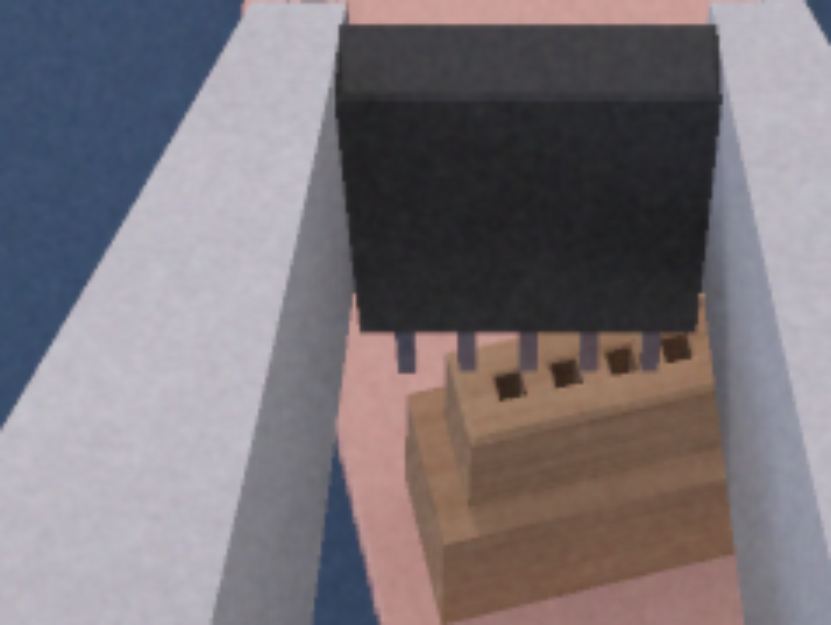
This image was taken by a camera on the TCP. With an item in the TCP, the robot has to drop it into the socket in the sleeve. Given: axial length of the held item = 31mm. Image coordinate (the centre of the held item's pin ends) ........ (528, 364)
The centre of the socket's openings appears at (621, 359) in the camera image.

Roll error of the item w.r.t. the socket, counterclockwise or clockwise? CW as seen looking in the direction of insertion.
Clockwise
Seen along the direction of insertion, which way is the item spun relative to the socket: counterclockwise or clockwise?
It's spun clockwise.
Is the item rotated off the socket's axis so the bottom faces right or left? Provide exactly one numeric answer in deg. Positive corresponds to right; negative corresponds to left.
2
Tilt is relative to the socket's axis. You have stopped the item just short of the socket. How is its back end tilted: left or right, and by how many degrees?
Left, 2°
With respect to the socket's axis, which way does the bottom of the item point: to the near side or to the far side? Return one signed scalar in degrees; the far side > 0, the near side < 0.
1
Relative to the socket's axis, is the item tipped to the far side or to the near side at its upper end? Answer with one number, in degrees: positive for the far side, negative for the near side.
-1
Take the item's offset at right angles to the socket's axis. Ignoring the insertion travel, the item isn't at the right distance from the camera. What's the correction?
Move it farther from the camera.
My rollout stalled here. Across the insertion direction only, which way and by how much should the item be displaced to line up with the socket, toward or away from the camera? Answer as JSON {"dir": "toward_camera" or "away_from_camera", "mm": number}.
{"dir": "away_from_camera", "mm": 4}
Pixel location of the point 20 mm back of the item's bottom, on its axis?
(528, 182)
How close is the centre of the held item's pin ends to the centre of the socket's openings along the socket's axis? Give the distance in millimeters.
6 mm
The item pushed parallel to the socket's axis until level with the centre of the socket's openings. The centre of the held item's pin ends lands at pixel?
(524, 410)
